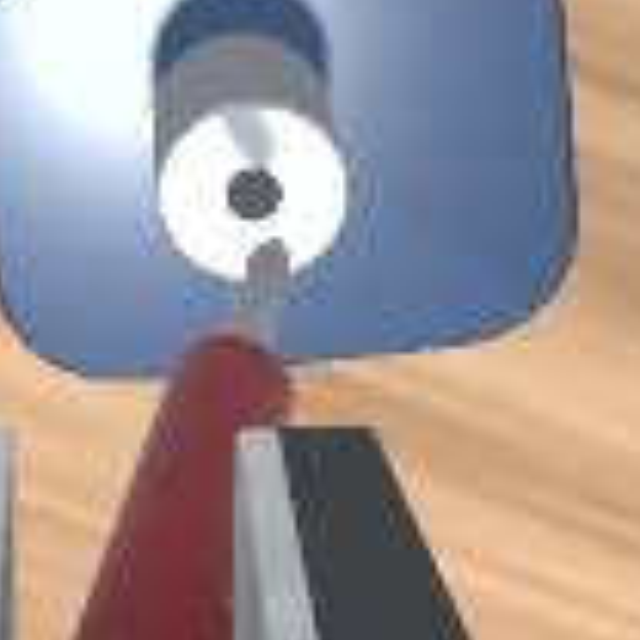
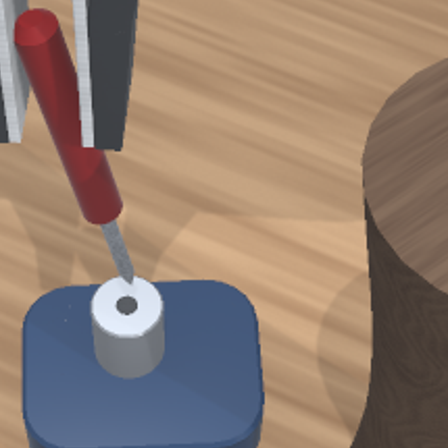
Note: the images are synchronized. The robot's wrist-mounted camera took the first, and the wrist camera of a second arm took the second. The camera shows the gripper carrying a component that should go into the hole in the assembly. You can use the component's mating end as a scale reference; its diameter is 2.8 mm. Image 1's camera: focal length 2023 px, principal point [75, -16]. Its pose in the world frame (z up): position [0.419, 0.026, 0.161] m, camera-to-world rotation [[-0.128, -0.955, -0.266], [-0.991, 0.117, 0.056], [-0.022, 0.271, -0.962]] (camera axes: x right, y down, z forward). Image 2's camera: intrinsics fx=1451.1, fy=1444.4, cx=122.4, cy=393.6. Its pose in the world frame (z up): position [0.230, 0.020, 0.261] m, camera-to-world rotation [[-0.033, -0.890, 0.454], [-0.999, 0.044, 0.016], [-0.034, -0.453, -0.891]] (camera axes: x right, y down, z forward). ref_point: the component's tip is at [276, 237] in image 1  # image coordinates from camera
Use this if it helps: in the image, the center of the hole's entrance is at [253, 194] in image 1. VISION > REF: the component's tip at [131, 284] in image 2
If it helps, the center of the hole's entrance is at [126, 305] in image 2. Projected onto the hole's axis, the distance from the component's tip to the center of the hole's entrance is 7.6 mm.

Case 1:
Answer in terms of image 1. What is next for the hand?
Swing the component's rear end 10° right and 3° to the far side, pivoting on its tip. Move the component 1.0 mm left. Then push it straight in.
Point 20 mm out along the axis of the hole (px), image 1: [274, 318]
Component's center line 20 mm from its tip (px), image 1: [238, 366]
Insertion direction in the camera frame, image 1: [0.02, -0.27, 0.96]
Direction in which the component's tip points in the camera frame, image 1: [0.20, -0.25, 0.95]
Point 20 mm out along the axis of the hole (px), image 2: [123, 246]
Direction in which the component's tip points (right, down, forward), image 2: [0.21, 0.48, 0.85]
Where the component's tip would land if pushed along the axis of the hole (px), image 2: [132, 305]
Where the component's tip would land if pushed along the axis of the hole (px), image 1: [268, 194]

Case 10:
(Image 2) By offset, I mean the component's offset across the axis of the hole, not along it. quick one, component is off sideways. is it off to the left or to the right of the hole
to the right

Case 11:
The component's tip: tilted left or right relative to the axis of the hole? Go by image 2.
Right

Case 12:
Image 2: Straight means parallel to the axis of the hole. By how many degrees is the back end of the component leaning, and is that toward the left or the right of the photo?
10°, toward the left.
